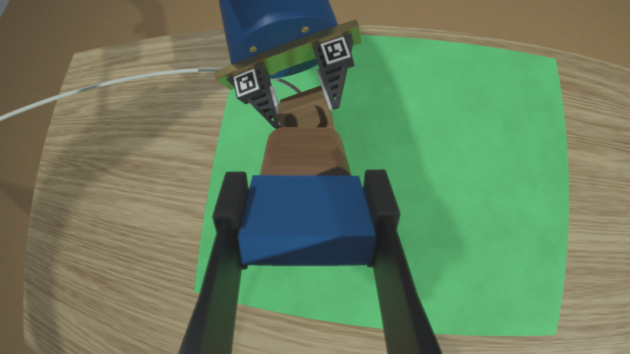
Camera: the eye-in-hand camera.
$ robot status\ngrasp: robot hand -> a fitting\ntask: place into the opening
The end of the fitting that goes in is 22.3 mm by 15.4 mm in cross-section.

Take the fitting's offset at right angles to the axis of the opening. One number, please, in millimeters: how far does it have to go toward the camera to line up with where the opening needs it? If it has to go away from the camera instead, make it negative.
-2.3 mm
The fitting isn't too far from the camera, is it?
No, it isn't.
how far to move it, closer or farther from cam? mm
farther, 2.3 mm
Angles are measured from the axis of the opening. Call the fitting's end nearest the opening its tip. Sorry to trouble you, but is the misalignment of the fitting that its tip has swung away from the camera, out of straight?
Yes
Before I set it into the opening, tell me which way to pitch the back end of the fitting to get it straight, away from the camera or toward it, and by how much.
Away from the camera by 3°
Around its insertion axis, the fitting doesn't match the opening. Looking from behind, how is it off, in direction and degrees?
Clockwise by 21°
